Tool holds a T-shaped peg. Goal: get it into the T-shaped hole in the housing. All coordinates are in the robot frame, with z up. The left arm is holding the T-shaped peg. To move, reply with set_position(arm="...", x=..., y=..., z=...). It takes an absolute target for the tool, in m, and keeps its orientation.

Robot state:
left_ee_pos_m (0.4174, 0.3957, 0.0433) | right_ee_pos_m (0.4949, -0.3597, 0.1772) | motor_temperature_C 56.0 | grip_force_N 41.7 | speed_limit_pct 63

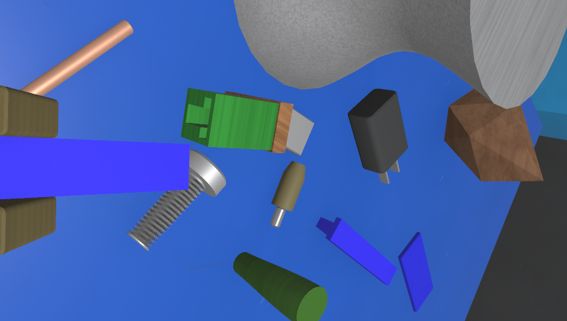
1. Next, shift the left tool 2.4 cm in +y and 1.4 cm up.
set_position(arm="left", x=0.4174, y=0.4197, z=0.0573)
